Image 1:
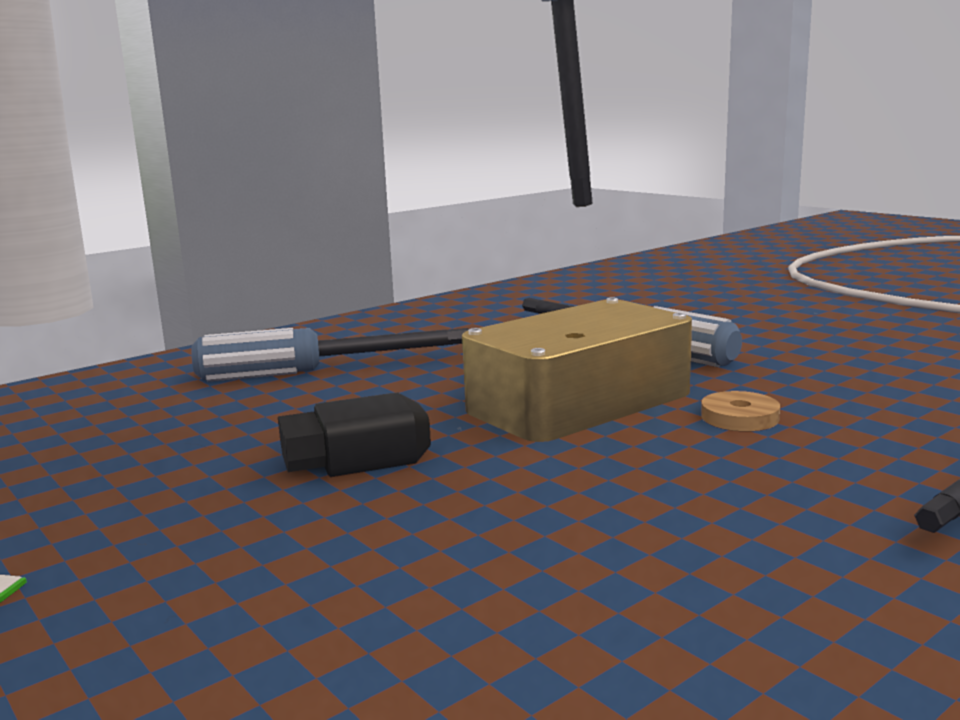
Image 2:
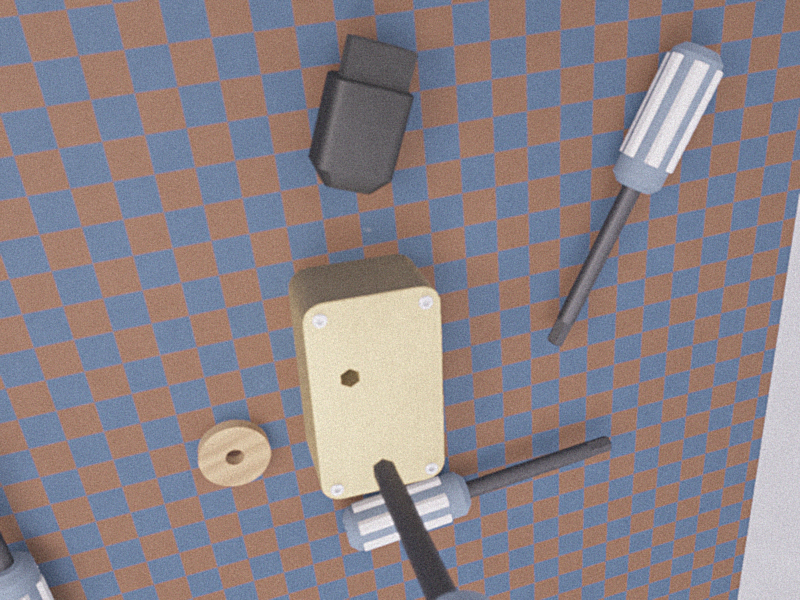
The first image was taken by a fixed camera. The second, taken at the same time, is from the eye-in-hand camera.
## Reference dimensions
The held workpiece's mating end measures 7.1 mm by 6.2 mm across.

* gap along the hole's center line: 45.8 mm
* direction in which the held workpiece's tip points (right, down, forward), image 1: [0.14, 0.91, 0.40]
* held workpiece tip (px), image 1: (582, 205)
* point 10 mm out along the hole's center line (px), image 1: (574, 308)

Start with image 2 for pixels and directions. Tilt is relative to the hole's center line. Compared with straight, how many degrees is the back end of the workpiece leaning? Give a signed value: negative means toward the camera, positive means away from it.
-9°

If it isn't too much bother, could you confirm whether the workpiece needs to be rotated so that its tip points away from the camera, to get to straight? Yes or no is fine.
No
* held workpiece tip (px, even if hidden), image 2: (383, 468)
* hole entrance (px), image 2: (350, 378)
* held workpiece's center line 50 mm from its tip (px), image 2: (431, 572)
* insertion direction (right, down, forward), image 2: [-0.28, -0.42, 0.86]
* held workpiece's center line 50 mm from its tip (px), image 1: (567, 51)
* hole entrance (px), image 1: (575, 335)

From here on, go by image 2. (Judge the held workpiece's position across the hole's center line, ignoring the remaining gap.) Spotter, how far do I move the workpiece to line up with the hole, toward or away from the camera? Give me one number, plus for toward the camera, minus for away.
+2.6 mm

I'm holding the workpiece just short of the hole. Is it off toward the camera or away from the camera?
It's off away from the camera.
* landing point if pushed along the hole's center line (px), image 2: (347, 386)

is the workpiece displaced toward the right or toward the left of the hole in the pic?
toward the left

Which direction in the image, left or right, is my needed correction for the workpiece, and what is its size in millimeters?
Right, 1.9 mm
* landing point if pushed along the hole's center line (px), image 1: (583, 334)

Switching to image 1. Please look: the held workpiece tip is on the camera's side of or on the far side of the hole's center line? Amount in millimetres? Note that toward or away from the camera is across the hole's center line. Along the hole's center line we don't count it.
far side, 1.2 mm

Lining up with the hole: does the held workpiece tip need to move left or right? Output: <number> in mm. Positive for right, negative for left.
-3.0

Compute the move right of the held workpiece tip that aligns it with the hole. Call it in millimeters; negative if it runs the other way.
-3.0
